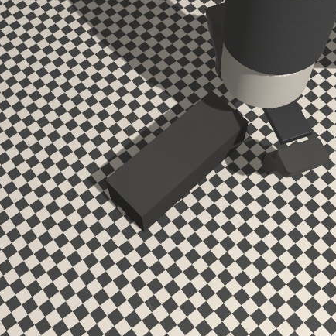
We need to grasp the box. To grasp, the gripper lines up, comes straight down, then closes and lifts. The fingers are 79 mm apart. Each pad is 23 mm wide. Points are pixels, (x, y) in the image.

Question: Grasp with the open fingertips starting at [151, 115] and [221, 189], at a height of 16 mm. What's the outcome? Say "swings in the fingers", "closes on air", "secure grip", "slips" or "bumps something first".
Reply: secure grip
